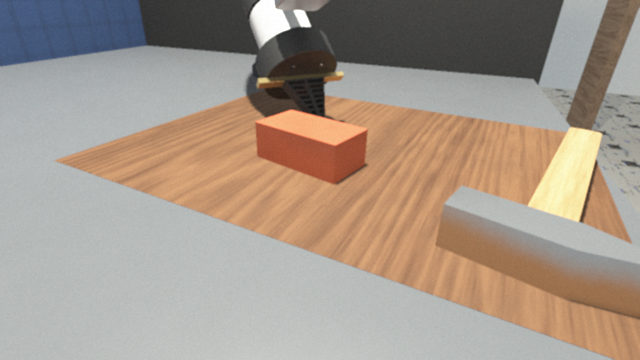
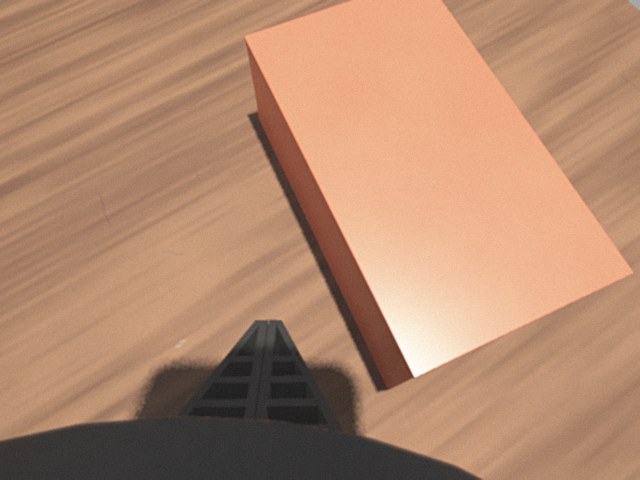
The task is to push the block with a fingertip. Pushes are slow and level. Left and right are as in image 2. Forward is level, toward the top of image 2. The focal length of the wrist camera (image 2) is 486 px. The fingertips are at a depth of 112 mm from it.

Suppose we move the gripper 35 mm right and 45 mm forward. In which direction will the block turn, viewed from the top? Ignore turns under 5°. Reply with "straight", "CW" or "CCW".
straight

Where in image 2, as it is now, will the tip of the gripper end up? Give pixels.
[408, 162]
